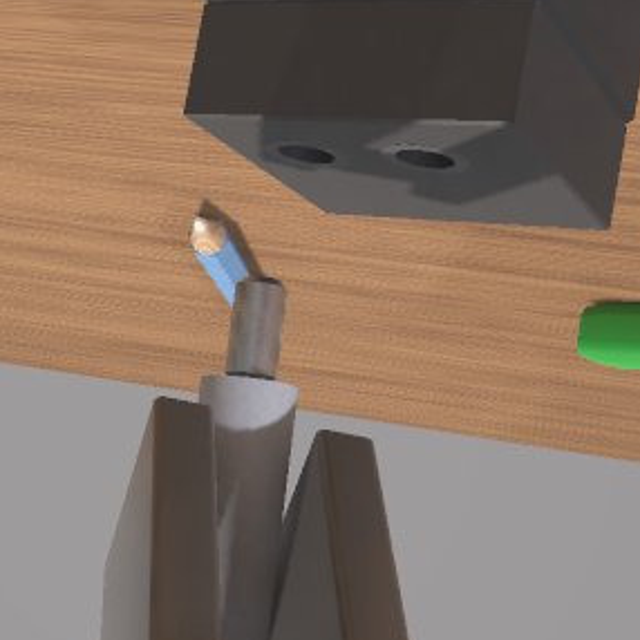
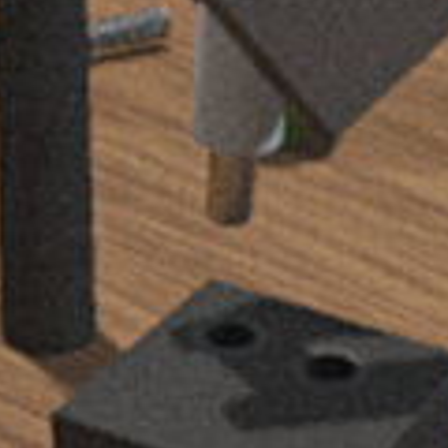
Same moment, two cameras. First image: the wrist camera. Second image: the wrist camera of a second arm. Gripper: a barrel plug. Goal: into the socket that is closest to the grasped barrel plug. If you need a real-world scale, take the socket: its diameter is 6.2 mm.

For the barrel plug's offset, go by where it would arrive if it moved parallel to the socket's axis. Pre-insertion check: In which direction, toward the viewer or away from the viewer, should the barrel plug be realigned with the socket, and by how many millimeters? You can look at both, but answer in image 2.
Toward the viewer, 2.2 mm

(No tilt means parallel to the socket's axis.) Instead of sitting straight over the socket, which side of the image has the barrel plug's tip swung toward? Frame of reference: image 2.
Left

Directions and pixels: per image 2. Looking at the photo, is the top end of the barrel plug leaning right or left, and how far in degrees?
Right, 2°

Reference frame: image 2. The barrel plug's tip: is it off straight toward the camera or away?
Away, by 3°.

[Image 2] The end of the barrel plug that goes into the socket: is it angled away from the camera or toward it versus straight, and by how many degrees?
Away from the camera, 3°
